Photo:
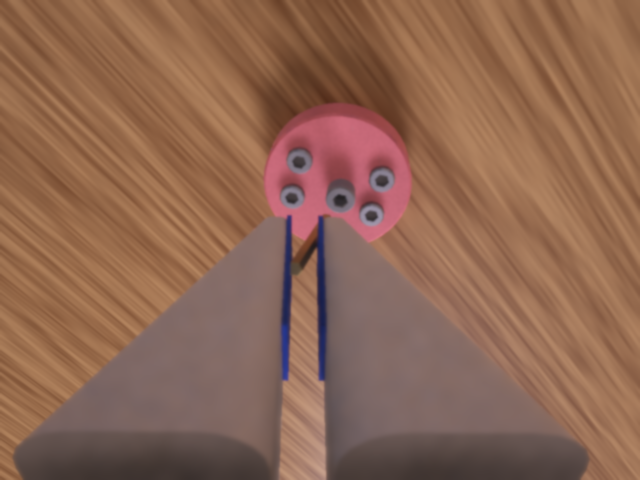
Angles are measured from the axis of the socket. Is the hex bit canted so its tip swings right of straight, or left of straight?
Right

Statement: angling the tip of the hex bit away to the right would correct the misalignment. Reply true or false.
false

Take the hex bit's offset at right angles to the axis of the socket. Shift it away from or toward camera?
Toward

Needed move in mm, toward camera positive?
3.8 mm

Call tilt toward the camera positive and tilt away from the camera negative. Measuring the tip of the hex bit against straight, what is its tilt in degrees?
-9°

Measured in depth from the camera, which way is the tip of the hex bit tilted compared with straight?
Away from the camera

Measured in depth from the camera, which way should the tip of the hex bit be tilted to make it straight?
Toward the camera

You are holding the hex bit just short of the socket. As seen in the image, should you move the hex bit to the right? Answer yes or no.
Yes

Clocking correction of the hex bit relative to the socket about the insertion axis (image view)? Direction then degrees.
CW 10 deg
